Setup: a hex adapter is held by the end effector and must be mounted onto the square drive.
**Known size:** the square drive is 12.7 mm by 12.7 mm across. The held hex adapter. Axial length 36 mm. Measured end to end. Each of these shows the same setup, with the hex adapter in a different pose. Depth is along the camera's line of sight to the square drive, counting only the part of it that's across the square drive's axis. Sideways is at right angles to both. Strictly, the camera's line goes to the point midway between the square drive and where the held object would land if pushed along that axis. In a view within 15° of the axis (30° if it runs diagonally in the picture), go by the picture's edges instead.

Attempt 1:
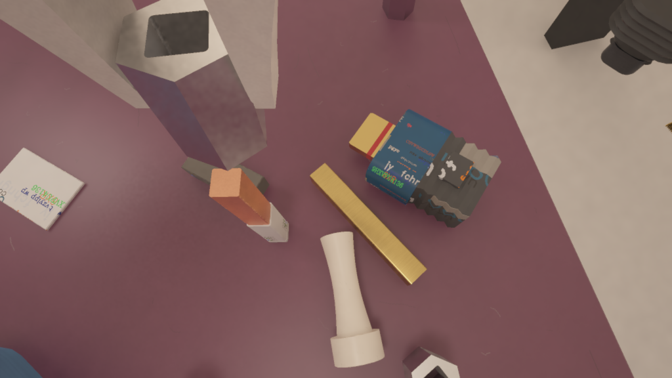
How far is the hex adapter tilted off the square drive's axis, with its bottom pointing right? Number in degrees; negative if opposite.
-3

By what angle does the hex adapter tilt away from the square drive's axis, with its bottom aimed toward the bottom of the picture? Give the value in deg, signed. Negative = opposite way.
+7

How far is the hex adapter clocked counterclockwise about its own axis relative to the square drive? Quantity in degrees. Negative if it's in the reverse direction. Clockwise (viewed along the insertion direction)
+9

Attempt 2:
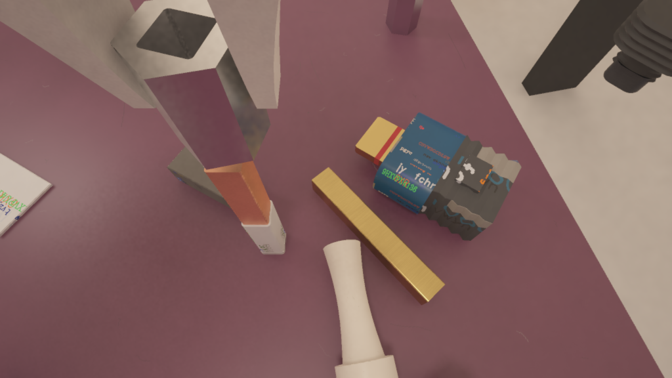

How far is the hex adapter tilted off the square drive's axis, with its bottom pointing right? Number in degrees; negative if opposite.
0

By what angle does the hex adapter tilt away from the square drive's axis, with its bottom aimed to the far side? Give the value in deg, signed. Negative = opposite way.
0

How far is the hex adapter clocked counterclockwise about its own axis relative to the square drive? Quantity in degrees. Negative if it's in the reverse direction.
-17

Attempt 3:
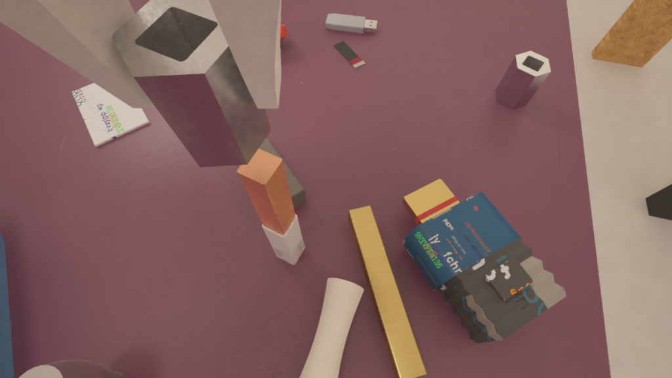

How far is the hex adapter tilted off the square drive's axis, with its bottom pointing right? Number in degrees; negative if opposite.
+1

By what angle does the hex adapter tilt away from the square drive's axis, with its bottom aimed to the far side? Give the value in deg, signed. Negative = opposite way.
+2

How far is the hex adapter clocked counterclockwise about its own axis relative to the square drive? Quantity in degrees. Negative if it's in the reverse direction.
+1

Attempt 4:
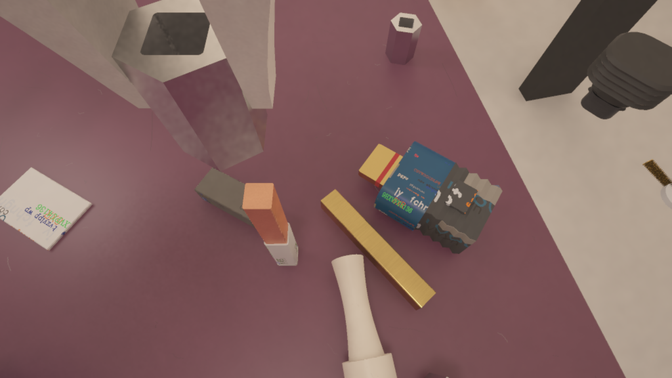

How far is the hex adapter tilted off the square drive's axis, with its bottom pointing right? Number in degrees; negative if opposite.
0

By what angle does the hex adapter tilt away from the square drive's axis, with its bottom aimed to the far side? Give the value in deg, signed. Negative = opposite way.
0

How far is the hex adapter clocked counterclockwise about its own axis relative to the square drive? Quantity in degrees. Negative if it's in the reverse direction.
0

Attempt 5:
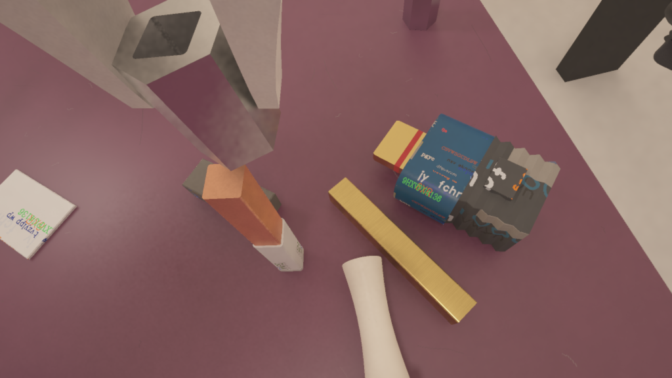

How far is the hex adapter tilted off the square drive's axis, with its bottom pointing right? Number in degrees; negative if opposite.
+4

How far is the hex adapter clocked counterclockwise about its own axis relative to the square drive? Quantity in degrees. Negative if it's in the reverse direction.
-6

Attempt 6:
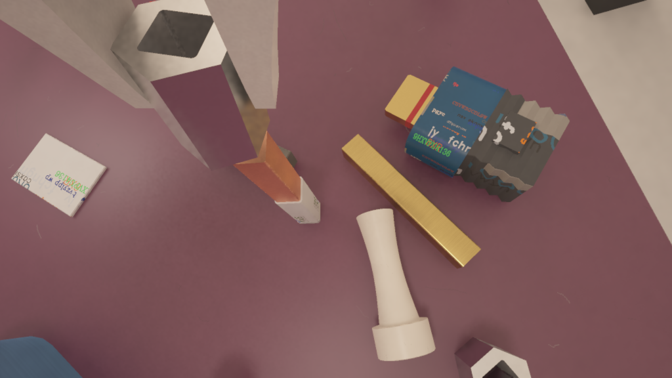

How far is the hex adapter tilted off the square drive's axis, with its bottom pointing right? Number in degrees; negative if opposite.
-12

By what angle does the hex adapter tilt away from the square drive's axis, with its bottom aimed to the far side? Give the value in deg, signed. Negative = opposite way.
-1

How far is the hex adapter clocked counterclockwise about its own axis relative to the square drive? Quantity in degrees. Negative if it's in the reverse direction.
-10
